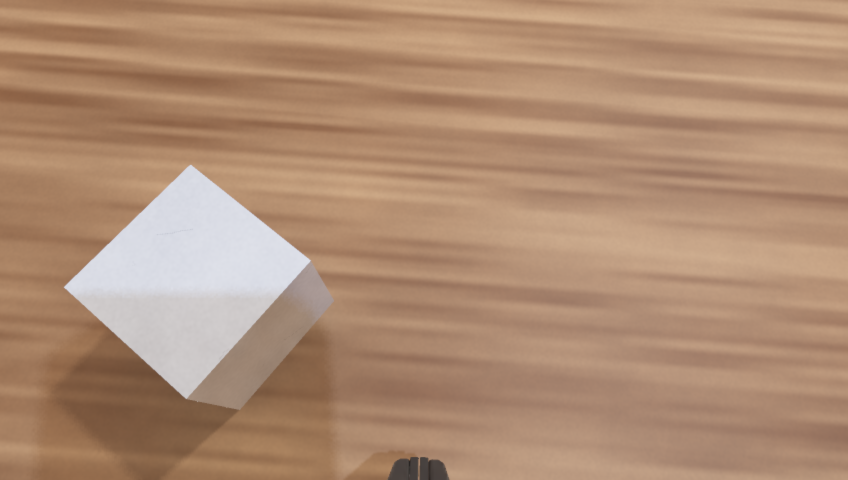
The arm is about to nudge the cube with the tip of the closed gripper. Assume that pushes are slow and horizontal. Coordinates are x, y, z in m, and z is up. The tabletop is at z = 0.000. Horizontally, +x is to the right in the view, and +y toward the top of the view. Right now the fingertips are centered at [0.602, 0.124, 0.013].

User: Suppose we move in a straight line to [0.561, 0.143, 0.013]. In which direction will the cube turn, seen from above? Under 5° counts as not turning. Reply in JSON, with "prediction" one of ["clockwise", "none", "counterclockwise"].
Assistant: {"prediction": "clockwise"}

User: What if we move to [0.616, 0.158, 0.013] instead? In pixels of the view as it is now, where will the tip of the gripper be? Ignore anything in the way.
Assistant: [493, 273]

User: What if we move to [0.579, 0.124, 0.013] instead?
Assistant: [282, 469]

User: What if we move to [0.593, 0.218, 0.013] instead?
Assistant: [378, 15]

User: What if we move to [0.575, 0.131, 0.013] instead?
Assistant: [263, 423]
